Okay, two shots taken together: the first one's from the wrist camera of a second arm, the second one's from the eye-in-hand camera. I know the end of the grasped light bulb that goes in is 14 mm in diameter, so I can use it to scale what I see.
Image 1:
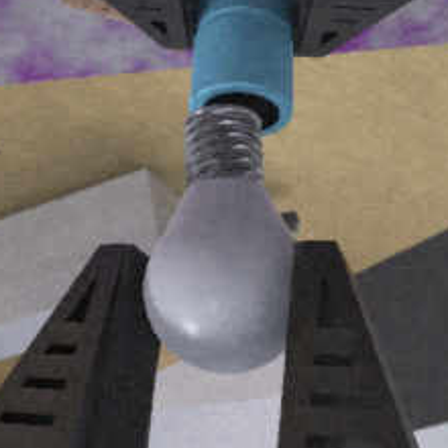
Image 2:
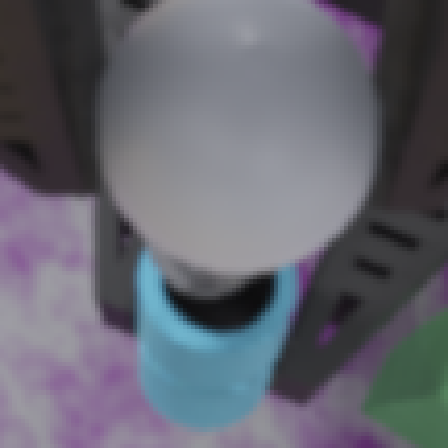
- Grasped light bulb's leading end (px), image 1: (222, 121)
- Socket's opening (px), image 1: (240, 113)
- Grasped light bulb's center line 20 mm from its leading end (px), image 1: (226, 226)
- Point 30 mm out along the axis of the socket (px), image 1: (233, 269)
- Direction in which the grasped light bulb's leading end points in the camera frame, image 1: [-0.06, -0.94, 0.34]
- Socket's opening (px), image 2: (219, 278)
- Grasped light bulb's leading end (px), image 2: (203, 242)
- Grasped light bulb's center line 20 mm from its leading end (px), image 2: (224, 175)
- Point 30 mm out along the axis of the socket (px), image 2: (238, 160)
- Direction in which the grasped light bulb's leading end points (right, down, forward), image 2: [-0.19, 0.16, 0.97]
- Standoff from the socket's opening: 3 mm
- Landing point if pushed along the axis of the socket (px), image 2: (201, 253)
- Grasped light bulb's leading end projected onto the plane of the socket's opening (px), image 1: (223, 106)

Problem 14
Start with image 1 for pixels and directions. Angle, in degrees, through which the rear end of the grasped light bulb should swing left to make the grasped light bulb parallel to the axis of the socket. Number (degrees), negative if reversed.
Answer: 5

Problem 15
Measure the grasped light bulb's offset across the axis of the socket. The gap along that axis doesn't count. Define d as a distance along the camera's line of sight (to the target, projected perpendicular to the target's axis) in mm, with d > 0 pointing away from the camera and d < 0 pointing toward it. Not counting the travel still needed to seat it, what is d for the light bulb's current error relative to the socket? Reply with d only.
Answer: -2

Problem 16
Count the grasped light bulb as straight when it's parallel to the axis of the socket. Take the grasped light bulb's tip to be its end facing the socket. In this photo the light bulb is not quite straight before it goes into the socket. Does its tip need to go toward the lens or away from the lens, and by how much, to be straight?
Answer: Away from the lens, 2°

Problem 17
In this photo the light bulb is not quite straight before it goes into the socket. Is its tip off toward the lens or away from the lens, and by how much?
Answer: Toward the lens, 2°

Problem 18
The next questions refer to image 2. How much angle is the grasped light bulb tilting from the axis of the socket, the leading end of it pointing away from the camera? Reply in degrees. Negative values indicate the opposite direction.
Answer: 3

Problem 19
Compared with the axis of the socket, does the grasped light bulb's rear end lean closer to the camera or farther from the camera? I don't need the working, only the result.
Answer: Closer

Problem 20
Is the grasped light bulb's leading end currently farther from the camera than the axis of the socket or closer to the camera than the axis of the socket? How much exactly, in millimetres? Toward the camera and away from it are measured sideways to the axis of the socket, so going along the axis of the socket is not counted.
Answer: 3 mm farther
